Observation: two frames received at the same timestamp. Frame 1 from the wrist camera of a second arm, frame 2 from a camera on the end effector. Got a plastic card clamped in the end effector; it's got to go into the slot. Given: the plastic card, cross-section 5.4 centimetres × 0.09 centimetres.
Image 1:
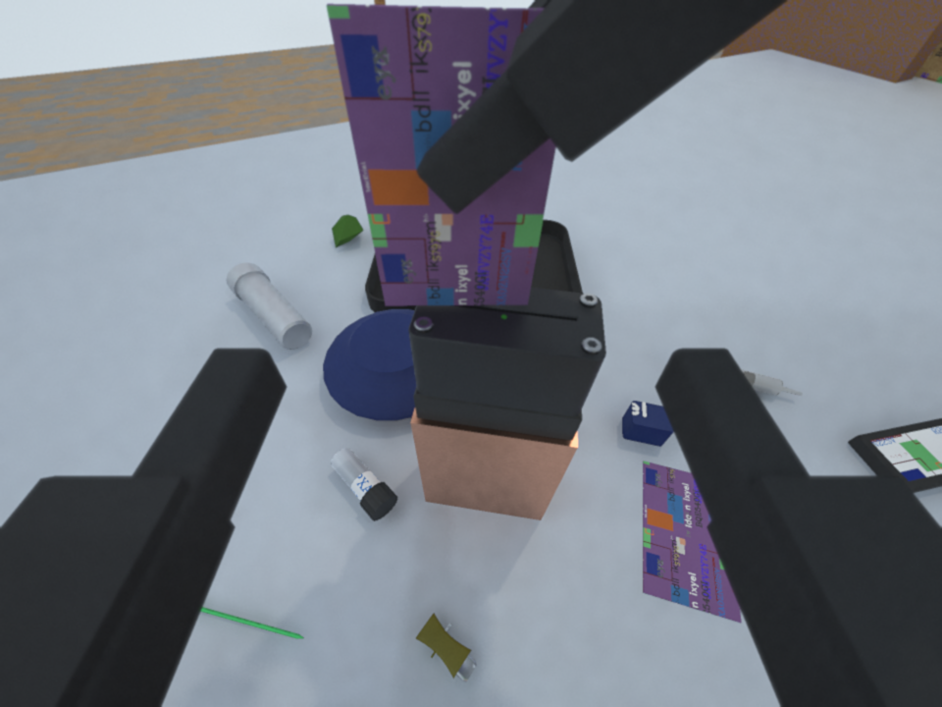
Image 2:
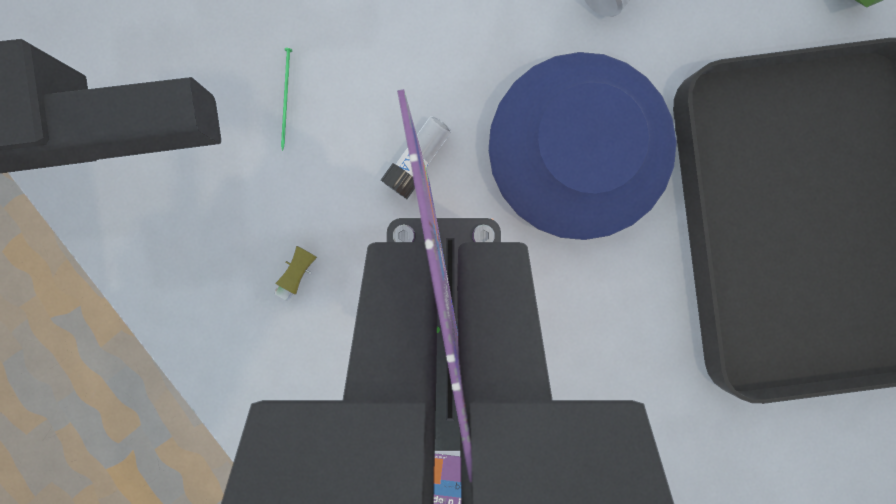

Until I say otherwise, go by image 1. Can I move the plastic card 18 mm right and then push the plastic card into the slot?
No. Turn the plastic card 11 degrees clockwise, as seen from its rear end. Then make that move, and slide it straight in.

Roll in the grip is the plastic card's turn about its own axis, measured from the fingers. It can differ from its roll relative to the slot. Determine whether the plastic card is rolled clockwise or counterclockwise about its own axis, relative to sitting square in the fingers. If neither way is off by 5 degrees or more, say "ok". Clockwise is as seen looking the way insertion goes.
counterclockwise
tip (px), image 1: [457, 304]
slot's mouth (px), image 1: [505, 309]
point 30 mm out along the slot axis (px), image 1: [513, 242]
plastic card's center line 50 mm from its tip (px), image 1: [456, 174]
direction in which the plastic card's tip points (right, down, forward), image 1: [-0.02, 0.64, 0.77]
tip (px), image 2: [444, 269]
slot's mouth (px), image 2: [450, 329]
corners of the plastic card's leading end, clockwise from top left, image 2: [427, 186], [430, 185], [461, 352], [458, 353]
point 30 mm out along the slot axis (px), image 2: [450, 350]
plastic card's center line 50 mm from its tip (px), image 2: [443, 281]
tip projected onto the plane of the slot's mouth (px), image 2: [444, 269]
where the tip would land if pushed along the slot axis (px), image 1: [457, 307]
